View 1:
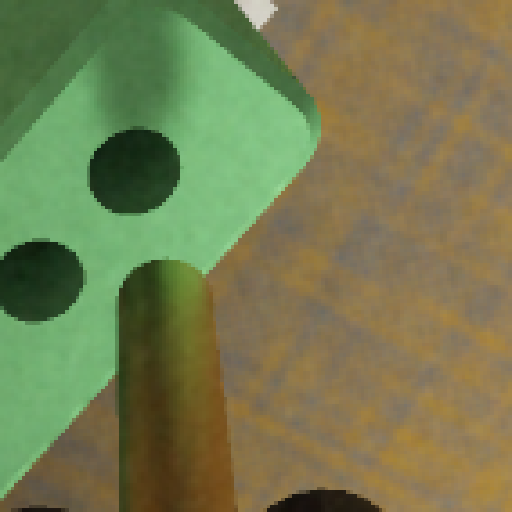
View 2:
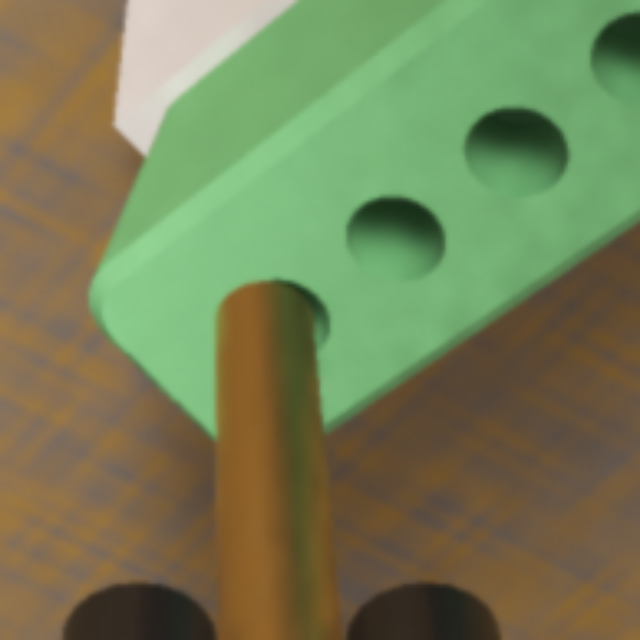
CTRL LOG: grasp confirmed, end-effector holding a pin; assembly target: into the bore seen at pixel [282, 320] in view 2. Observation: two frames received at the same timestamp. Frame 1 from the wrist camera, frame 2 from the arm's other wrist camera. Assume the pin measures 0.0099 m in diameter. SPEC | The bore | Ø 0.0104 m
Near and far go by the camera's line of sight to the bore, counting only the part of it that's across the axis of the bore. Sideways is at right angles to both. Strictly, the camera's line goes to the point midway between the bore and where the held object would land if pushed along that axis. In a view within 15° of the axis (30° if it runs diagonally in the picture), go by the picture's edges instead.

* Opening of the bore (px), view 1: [134, 172]
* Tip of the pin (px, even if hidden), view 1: [165, 296]
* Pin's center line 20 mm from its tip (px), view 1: [171, 403]
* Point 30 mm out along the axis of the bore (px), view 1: [200, 309]
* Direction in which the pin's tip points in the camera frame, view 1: [-0.03, -0.43, 0.90]
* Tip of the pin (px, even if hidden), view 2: [263, 317]
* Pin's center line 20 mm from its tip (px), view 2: [270, 453]
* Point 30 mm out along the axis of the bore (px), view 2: [233, 511]
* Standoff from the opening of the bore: 12 mm
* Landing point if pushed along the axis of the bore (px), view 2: [281, 250]
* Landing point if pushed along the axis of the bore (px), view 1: [141, 243]

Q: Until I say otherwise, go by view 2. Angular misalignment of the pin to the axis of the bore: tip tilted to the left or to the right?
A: Left

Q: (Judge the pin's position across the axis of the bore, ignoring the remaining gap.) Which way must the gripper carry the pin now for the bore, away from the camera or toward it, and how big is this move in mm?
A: Away from the camera, 9 mm.

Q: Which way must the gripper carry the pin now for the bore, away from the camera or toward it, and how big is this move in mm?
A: Away from the camera, 9 mm.

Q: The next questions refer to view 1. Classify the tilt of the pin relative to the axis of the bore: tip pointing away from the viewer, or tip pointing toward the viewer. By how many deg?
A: Away, 4.3°

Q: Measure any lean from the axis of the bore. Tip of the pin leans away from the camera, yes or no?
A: Yes
